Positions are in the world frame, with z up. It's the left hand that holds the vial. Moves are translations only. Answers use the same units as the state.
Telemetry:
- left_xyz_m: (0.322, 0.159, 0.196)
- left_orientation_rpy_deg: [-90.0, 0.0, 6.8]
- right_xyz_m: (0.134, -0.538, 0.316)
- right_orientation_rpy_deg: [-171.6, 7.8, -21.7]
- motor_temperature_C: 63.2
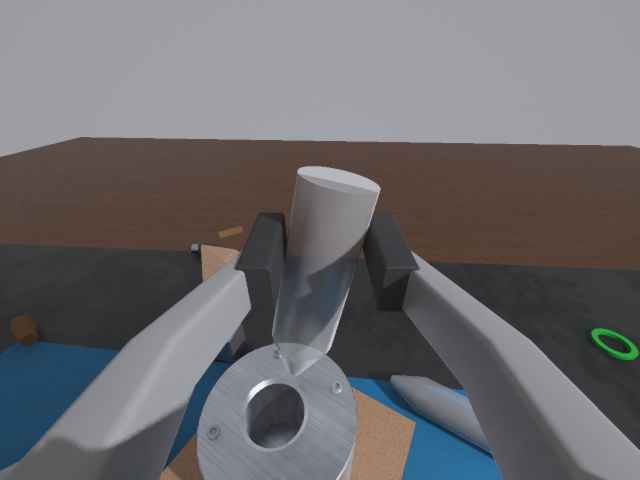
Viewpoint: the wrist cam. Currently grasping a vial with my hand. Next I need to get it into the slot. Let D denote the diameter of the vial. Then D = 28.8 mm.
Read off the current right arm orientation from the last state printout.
[-171.6, 7.8, -21.7]

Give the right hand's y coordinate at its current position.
-0.538 m
